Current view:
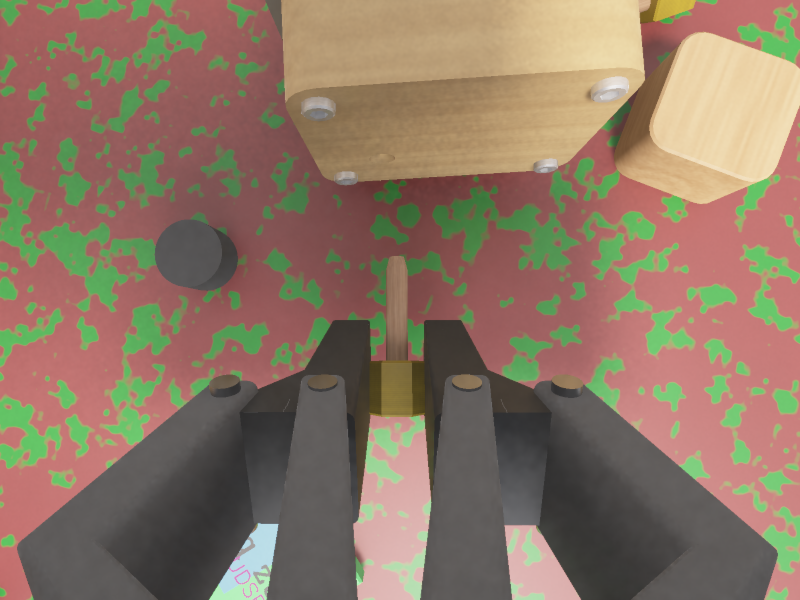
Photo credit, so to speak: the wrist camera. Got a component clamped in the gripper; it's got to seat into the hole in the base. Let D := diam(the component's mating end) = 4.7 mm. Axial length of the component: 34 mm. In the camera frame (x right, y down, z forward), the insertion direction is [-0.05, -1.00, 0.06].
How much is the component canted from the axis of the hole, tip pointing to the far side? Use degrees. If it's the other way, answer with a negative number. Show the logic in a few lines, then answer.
Tip at [396, 257]
30 mm back along its center line: [397, 394]
If it were straight, that would be at [404, 393]
The difference has a component of 1.2 px to the near side
At about 0.58 px/mm, that's 1.2 / 0.58 = 2.1 mm
Its tail end leans asin(2.1 / 30) = 4° that way, so its tip points to the far side
So: 4
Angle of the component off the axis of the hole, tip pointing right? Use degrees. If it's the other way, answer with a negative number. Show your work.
Tip at [396, 257]
30 mm back along its center line: [397, 394]
If it were straight, that would be at [404, 393]
The difference has a component of 6.9 px left
At about 4.6 px/mm, that's 6.9 / 4.6 = 1.5 mm
Its tail end leans asin(1.5 / 30) = 3° that way, so its tip points right
So: 3
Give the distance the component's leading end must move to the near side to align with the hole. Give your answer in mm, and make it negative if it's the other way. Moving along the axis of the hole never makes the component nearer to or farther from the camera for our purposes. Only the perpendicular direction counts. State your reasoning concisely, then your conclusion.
Tip at [396, 257], hole at [382, 158]
Gap along the axis ≈ 21.3 mm
Pushed straight in, it lands at [391, 163]
Its miss has a component of 5.5 px to the far side
Scale that way ≈ 1.56 px/mm
Offset = 5.5 / 1.56 = 3.5 mm
So: 3.5
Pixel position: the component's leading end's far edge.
[396, 259]
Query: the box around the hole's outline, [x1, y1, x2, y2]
[369, 154, 395, 163]
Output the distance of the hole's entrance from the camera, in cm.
11.2 cm
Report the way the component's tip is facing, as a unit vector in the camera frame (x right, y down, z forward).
[0.00, -0.99, 0.13]
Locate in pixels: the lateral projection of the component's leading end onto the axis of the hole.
[387, 255]
